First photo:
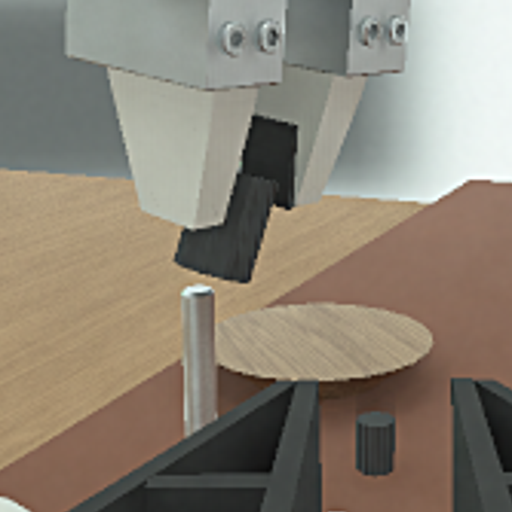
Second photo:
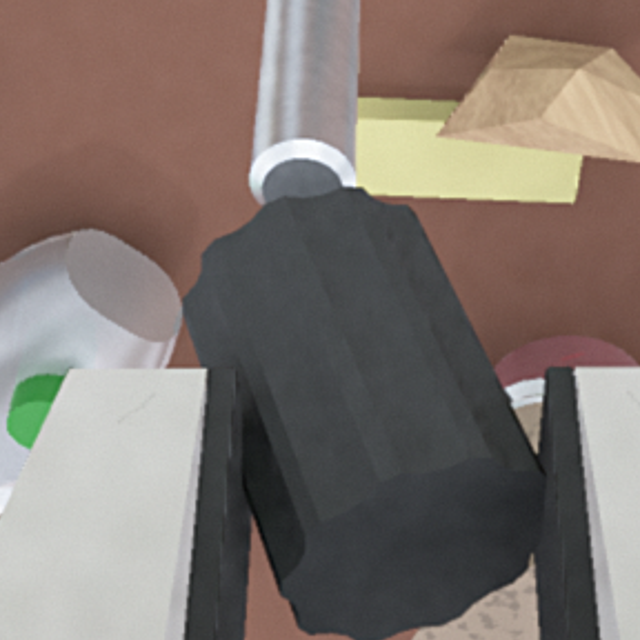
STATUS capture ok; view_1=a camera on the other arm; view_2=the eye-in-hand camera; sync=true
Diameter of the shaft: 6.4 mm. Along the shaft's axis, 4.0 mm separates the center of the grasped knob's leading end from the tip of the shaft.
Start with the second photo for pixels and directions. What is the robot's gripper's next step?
Swing the grasped knob's back end 19° left and 4° to the near side, pivoting on its leading end. Move the grasped knob 0.6 mm left and 3.8 mm to the near side. Then guide it straight on.

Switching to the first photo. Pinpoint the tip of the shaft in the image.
x=197, y=288

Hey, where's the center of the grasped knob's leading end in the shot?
x=211, y=272

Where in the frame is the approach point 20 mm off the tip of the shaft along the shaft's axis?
x=195, y=188

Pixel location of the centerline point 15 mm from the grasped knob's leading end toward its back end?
x=233, y=197

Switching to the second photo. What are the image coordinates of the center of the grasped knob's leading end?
x=307, y=281

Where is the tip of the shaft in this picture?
x=302, y=189

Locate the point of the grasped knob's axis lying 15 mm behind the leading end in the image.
x=390, y=478

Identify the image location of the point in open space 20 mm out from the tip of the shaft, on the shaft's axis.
x=287, y=439

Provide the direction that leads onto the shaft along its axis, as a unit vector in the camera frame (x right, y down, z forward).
[-0.01, -0.63, 0.77]

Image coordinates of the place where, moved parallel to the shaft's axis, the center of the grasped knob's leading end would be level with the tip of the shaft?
x=309, y=237

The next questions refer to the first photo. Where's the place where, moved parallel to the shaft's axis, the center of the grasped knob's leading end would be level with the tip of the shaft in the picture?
x=211, y=292

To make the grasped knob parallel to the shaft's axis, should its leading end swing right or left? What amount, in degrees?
18° right

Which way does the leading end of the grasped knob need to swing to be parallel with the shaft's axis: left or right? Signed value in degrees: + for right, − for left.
18

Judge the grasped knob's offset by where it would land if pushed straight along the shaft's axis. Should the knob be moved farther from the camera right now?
Yes
